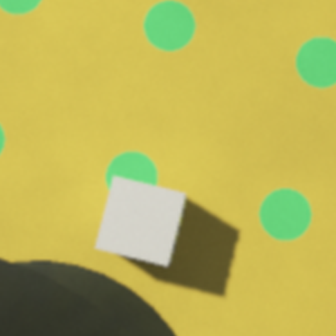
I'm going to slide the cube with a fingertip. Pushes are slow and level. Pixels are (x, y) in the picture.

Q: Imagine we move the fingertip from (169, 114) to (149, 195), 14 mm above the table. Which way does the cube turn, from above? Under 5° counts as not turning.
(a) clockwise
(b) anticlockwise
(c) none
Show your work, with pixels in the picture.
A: In the picture, it goes mostly down.
The center of mass is at (143, 221).
The push's line passes through the center of mass.
Pushing down, through the center of mass, slides it with almost no turn.
Answer: c
